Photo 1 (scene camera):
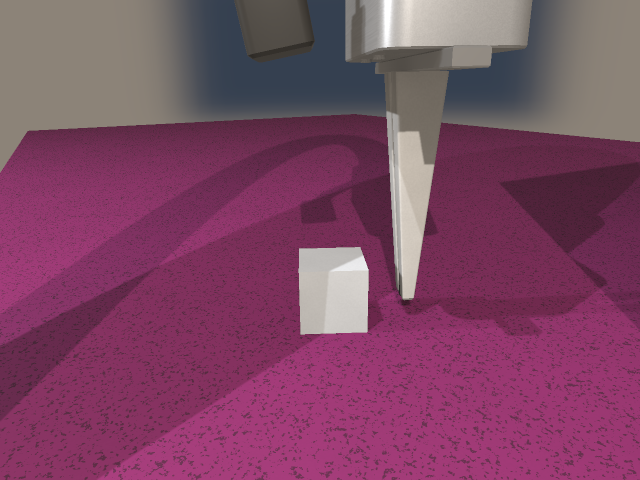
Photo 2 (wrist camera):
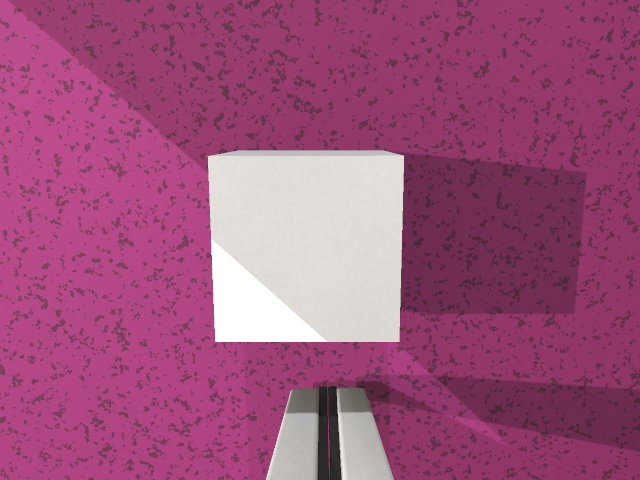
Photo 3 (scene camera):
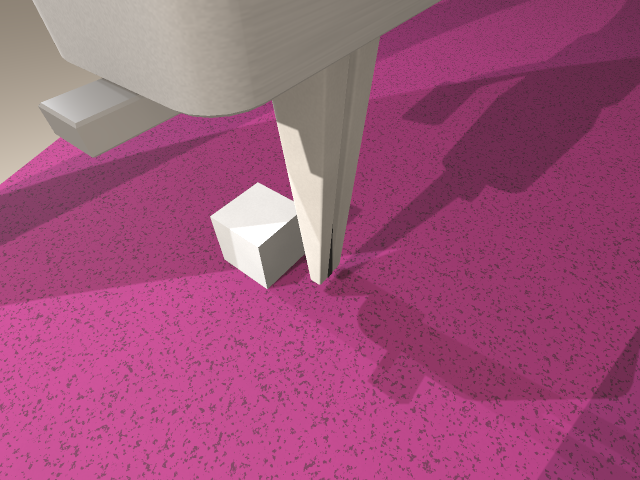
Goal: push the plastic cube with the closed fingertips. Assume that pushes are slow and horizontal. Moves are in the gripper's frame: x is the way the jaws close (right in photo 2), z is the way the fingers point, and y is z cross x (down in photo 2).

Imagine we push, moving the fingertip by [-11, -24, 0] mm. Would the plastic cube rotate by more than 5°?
Yes.

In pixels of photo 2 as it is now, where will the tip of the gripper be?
[270, 290]

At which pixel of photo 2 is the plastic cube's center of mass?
[308, 234]
